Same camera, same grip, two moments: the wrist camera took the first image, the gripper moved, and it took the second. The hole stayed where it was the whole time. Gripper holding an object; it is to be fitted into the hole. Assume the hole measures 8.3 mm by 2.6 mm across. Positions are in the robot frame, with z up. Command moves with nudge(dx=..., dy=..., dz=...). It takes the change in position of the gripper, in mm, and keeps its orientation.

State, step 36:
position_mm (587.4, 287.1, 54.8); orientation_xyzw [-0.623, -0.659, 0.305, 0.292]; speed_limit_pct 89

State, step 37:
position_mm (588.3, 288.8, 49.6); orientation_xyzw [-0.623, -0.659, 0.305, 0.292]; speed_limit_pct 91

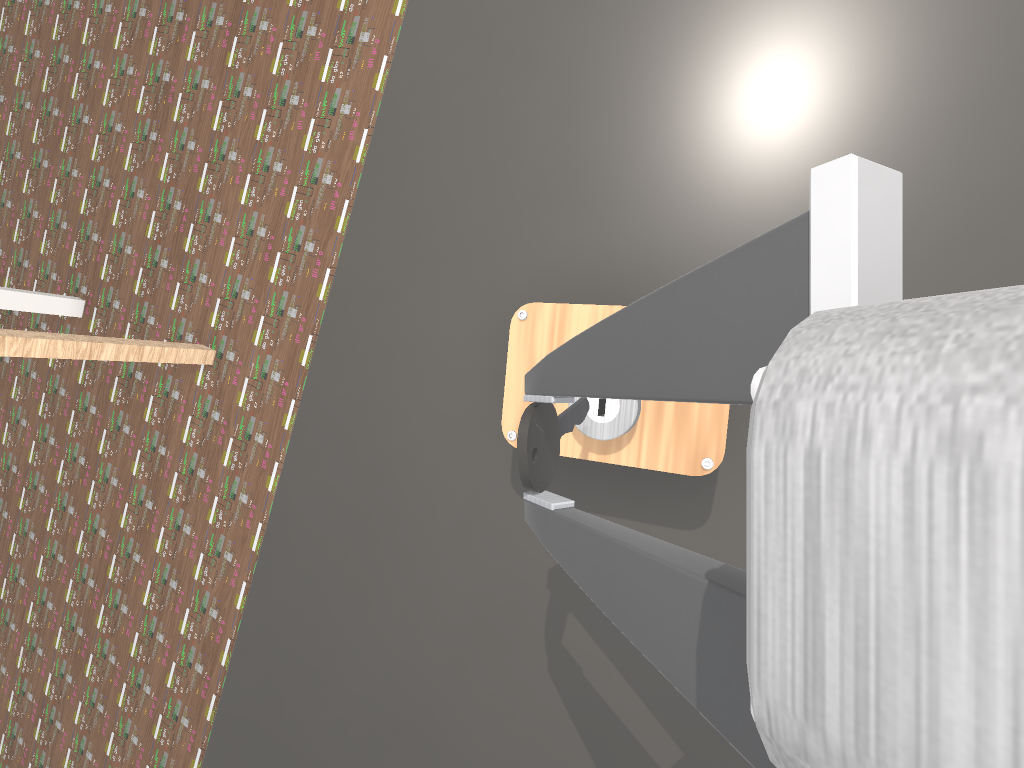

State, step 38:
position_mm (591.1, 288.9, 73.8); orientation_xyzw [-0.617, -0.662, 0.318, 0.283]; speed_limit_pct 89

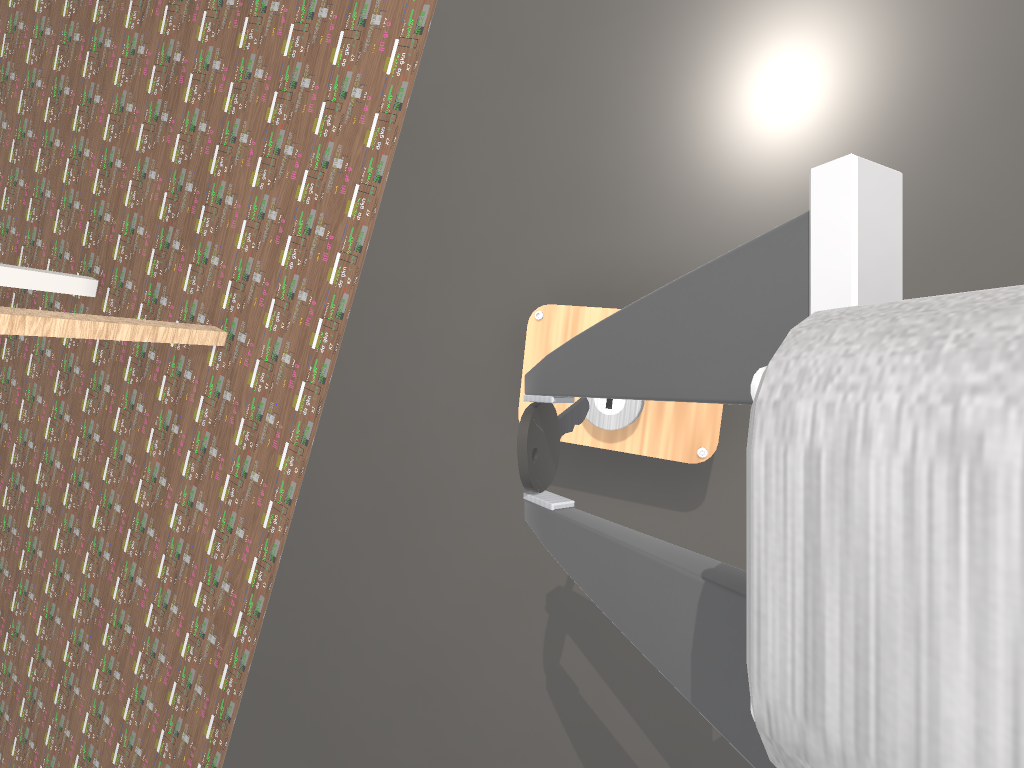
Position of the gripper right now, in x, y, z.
(591.1, 288.9, 73.8)
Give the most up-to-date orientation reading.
[-0.617, -0.662, 0.318, 0.283]
